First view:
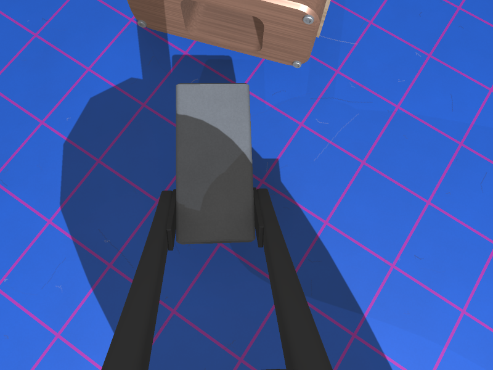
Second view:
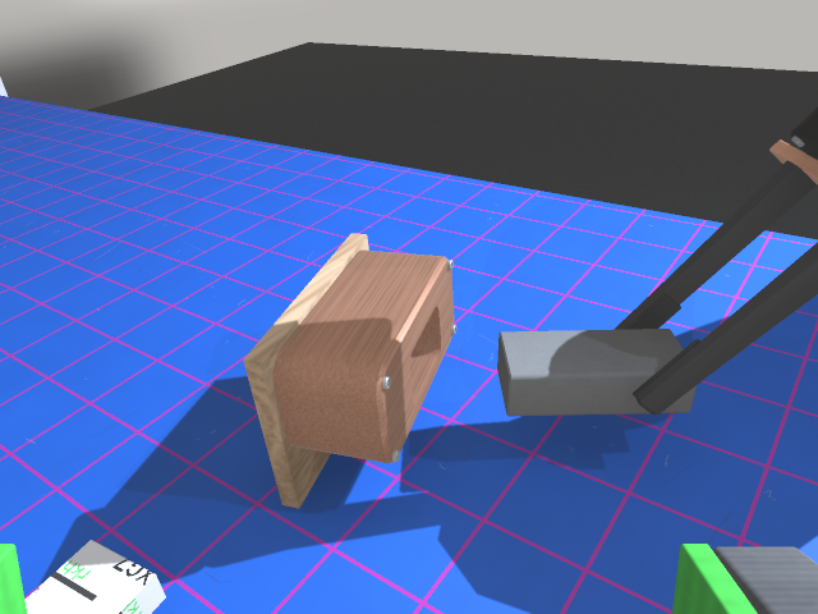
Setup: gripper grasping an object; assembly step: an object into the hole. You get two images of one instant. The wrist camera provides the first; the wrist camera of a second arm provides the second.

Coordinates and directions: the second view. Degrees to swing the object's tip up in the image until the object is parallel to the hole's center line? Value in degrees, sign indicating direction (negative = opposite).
8
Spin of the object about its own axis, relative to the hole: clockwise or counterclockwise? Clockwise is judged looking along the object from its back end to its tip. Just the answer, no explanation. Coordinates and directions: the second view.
Clockwise
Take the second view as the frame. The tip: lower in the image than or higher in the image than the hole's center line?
Lower
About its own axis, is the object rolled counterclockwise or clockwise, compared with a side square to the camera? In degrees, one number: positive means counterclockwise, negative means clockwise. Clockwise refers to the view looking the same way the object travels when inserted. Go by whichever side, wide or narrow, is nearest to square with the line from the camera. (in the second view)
35
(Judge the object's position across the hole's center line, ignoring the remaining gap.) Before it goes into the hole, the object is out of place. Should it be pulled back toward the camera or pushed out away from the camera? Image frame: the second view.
Pulled back
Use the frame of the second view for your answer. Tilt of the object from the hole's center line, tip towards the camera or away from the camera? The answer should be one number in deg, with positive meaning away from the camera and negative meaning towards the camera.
-17
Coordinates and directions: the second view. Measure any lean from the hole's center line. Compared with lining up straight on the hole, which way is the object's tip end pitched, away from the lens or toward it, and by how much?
Toward the lens, 17°
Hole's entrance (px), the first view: (222, 27)
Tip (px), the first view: (213, 92)
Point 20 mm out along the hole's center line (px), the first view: (210, 61)
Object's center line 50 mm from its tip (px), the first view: (215, 190)
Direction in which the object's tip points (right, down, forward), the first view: [-0.04, -0.98, 0.19]
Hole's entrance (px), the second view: (426, 354)
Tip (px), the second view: (502, 372)
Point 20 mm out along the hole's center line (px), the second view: (472, 360)
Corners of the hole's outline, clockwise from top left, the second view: (438, 301), (441, 352), (414, 412), (408, 357)
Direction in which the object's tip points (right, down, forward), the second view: [-1.00, 0.02, 0.01]
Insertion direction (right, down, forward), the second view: [-0.95, -0.10, 0.30]
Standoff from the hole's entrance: 32 mm
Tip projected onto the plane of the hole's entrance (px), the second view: (430, 363)
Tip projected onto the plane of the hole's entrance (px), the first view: (231, 38)
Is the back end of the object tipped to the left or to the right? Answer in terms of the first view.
right
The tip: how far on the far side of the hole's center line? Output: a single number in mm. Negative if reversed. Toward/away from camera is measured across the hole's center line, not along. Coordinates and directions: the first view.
6
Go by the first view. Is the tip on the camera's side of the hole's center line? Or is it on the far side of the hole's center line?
Far side
